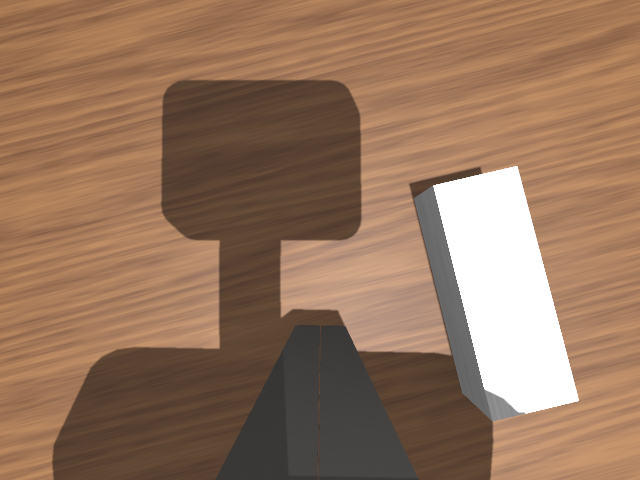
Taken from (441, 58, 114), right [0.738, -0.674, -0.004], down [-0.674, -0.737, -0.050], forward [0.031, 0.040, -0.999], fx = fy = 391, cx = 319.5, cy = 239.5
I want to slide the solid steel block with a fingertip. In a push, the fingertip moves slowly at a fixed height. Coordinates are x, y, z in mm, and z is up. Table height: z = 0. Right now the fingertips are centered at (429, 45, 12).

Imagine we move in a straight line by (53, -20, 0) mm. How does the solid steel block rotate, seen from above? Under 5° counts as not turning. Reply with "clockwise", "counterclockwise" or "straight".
clockwise

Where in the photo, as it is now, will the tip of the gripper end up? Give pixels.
(525, 248)

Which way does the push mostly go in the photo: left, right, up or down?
right
